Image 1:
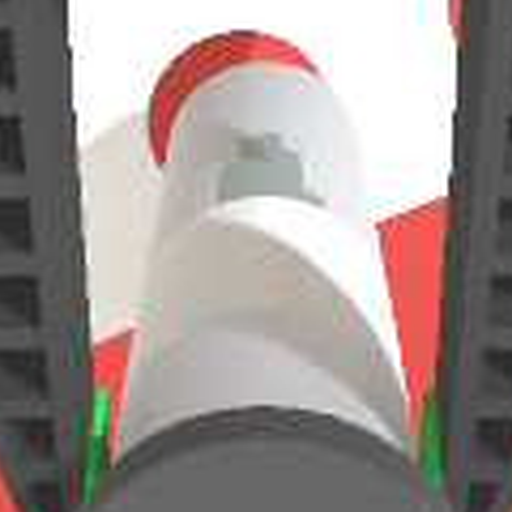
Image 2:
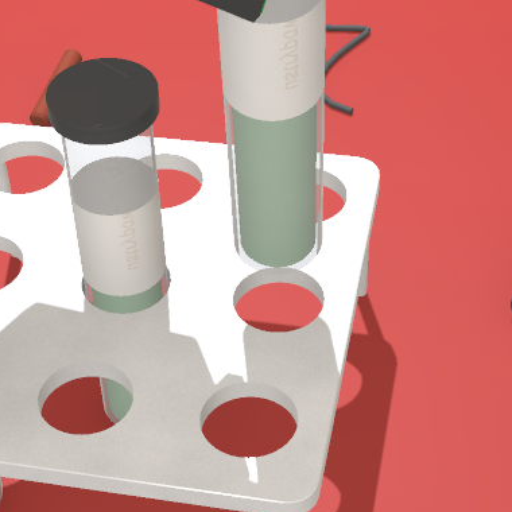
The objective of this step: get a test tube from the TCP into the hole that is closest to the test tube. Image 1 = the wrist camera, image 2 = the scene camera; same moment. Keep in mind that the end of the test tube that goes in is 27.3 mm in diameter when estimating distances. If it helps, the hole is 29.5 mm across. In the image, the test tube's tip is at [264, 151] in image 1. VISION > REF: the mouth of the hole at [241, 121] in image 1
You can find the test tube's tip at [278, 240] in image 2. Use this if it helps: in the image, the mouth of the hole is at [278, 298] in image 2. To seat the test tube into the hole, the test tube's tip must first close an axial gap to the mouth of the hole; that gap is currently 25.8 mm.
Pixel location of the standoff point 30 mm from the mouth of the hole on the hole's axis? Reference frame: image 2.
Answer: [277, 230]

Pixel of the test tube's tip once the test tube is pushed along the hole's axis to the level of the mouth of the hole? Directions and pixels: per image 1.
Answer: [241, 122]

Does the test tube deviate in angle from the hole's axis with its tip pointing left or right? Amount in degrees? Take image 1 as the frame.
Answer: right, 8°

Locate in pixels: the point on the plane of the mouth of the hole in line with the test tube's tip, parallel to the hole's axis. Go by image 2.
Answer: [279, 299]

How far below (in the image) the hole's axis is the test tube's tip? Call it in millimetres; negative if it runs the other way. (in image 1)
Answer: +0.2

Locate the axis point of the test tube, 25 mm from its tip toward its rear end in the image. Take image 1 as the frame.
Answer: [264, 200]

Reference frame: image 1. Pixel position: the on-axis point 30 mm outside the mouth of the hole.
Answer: [268, 155]

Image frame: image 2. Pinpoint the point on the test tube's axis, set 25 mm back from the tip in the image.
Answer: [276, 188]

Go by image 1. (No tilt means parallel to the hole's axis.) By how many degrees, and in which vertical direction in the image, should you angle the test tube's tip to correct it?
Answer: 5° down

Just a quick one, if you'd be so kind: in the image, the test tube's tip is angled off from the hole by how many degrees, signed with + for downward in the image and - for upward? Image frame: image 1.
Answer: -5°
